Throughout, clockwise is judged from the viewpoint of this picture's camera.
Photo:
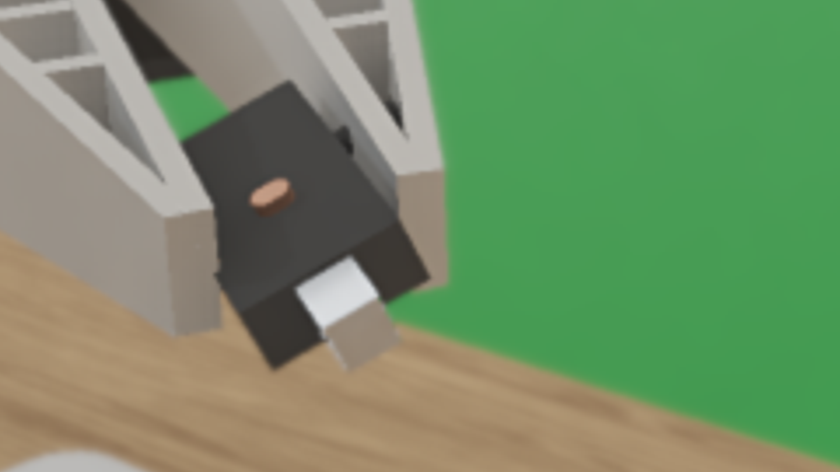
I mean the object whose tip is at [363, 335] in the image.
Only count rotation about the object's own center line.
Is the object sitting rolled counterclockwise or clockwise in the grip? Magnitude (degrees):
counterclockwise, 22.6°

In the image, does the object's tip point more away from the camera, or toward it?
toward

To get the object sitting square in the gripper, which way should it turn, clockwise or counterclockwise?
clockwise
